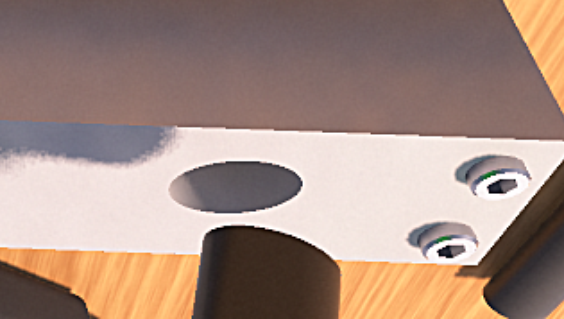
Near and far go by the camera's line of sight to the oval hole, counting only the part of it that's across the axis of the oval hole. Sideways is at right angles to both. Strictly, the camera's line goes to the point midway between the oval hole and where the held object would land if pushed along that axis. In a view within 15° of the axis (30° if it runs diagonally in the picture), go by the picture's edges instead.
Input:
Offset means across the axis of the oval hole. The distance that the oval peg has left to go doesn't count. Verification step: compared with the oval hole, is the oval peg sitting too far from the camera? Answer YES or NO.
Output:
NO
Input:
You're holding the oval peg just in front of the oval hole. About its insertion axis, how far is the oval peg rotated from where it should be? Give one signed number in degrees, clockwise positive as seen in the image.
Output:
-5.1°
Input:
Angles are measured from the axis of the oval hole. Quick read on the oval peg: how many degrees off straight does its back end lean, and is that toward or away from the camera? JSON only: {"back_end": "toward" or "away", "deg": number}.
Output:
{"back_end": "toward", "deg": 11.4}
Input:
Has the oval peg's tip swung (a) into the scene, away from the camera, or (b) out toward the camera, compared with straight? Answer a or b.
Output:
a
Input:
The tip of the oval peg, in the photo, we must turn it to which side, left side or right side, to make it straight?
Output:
left
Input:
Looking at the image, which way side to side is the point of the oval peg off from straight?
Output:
Right
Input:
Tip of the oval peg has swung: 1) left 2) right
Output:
2
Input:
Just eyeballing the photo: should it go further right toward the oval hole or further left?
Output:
It should go further left.
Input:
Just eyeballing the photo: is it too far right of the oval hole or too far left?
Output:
It's too far right.
